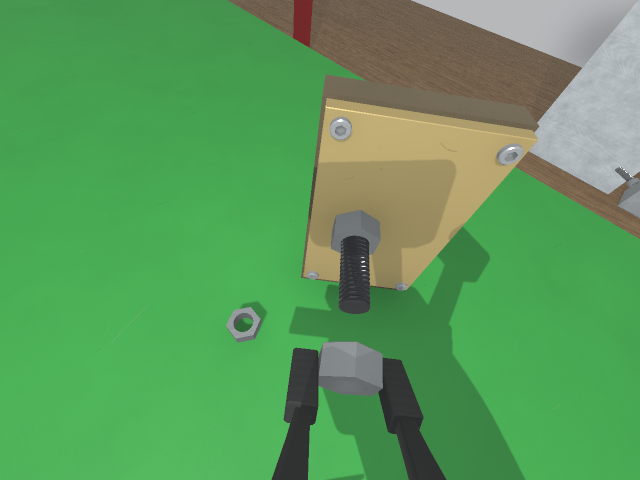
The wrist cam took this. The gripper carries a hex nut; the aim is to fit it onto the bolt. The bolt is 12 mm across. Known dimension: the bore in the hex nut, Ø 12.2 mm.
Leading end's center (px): (349, 352)
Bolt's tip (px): (354, 308)
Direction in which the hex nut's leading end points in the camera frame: [0.15, -0.74, 0.66]
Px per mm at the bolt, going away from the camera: 1.1
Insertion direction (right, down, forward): [0.08, -0.80, 0.59]
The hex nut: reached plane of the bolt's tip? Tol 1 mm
No
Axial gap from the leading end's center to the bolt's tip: 1.50 cm
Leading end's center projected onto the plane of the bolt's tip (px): (350, 310)
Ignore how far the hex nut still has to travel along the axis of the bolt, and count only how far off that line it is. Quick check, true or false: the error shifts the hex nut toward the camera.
False
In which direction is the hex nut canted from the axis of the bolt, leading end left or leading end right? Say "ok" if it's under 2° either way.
Right
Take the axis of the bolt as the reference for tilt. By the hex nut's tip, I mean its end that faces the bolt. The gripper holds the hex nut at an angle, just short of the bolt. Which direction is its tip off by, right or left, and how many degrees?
Right, 3 degrees
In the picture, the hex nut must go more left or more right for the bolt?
More right
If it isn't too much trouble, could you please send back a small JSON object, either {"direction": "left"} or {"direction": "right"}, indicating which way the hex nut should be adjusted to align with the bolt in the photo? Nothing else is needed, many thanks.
{"direction": "right"}
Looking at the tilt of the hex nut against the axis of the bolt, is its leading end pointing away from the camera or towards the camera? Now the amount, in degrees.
6° away
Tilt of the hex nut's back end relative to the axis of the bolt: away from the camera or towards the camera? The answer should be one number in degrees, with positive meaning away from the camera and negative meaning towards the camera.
-6
